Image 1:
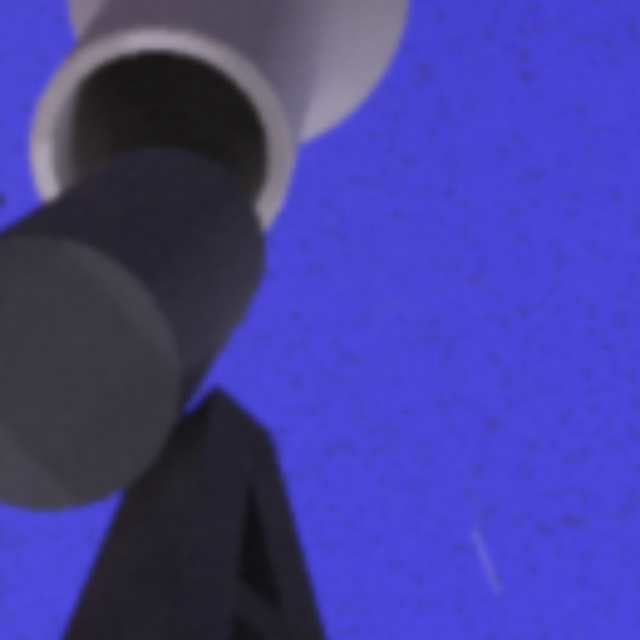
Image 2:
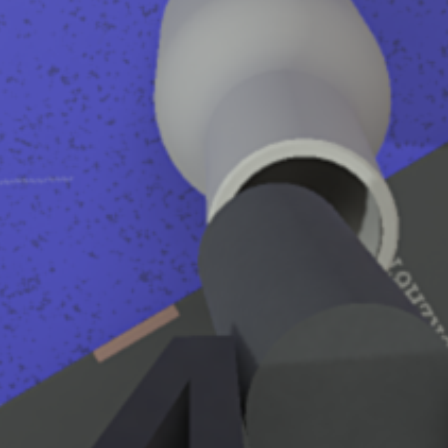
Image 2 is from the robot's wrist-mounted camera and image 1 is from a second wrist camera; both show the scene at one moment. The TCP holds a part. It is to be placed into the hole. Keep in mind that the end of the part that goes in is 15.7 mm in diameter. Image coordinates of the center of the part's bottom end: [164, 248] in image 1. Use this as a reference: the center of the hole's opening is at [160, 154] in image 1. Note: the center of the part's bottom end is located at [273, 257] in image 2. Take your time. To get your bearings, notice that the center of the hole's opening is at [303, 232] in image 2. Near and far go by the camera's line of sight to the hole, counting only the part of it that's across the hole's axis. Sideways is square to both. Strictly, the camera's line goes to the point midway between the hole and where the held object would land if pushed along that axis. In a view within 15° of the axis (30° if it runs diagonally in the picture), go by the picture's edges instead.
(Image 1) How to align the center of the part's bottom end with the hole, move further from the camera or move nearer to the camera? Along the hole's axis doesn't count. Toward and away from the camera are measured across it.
Nearer
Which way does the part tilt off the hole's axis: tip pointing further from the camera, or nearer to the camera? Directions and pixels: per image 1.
Further
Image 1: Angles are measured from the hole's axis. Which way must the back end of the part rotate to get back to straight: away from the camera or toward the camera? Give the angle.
Away from the camera, 3°
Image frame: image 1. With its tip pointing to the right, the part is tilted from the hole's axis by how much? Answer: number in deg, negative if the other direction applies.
7
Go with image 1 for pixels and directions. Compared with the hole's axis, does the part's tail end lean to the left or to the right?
Left
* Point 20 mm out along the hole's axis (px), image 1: [120, 240]
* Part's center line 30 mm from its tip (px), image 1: [48, 366]
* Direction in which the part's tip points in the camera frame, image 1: [0.07, -0.17, 0.98]
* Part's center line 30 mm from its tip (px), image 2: [349, 398]
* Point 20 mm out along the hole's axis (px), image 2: [320, 306]
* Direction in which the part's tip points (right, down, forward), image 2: [-0.13, -0.17, 0.98]
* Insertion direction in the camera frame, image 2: [0.00, -0.16, 0.99]
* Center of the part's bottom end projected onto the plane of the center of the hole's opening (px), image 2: [267, 219]
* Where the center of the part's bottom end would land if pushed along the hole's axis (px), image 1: [183, 199]
